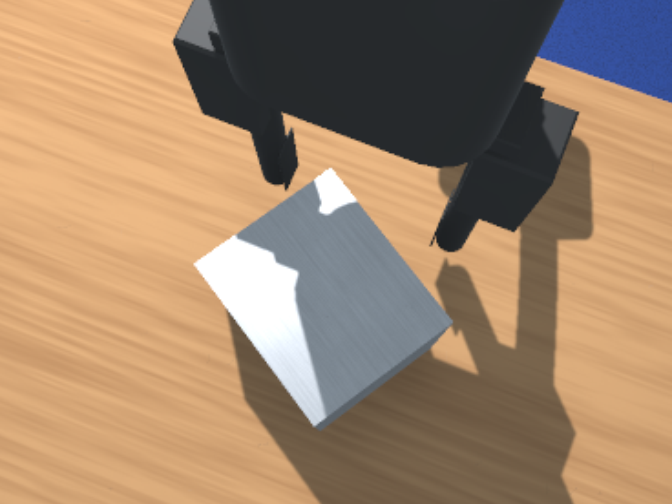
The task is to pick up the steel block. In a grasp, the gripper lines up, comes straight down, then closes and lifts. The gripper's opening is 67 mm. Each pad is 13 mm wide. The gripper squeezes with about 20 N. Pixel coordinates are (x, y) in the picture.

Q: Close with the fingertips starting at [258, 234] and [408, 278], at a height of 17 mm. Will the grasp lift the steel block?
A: No.
